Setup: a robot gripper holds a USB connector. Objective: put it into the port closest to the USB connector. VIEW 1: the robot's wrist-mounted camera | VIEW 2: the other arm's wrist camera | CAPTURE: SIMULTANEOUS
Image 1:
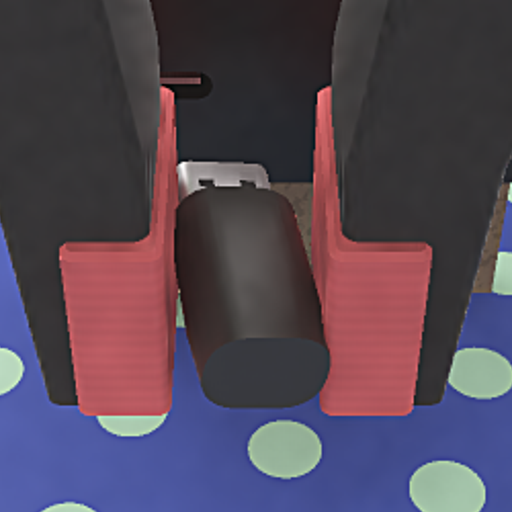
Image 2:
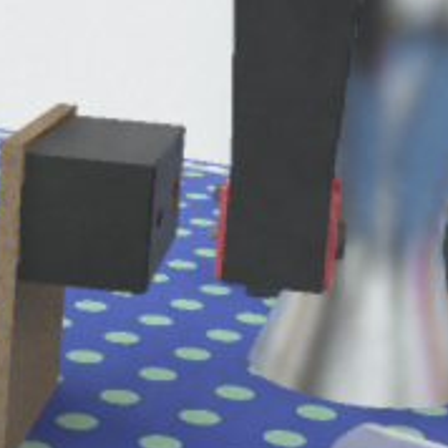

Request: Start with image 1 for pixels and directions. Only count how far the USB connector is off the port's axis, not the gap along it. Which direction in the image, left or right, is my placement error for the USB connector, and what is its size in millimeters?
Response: Right, 5.4 mm
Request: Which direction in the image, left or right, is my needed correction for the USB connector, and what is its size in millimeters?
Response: Left, 5.4 mm
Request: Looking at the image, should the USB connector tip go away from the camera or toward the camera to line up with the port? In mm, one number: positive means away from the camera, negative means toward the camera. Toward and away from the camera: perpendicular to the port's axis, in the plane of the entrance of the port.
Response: -2.4
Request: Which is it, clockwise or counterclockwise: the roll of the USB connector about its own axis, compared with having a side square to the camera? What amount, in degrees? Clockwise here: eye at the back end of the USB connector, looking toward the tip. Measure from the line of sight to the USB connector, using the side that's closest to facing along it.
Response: clockwise, 19°
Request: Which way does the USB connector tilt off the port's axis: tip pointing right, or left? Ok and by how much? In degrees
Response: left, 9°
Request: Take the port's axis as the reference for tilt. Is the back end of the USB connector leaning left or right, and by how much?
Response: Right, 9°
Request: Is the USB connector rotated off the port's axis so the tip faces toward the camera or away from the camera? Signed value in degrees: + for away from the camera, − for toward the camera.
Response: +1
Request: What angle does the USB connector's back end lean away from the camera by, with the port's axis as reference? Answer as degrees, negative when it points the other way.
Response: -1
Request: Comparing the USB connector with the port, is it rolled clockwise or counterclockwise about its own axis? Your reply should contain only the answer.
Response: clockwise
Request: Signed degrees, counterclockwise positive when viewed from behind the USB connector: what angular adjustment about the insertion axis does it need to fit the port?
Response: +9
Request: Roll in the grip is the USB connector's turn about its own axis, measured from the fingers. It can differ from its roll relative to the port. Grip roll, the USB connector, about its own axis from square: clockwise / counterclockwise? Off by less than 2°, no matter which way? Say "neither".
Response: clockwise
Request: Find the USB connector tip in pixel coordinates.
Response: x=219, y=172
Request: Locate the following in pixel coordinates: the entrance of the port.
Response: x=165, y=85
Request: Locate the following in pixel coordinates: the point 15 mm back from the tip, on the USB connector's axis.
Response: x=246, y=285
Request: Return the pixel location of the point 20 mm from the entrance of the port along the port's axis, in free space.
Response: x=153, y=225
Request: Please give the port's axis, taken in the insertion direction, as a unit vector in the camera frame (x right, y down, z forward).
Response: [0.00, -0.66, 0.75]
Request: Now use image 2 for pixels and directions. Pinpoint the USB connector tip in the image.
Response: x=211, y=231
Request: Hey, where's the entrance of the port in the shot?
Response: x=159, y=217
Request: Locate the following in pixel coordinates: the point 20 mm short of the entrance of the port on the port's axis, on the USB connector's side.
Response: x=266, y=228
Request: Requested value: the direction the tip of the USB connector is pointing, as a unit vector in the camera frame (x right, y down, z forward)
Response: [-1.00, -0.07, 0.03]
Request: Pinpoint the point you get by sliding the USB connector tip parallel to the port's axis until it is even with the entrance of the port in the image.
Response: x=161, y=225
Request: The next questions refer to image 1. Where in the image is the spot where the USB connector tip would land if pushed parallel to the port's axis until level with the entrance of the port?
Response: x=221, y=110
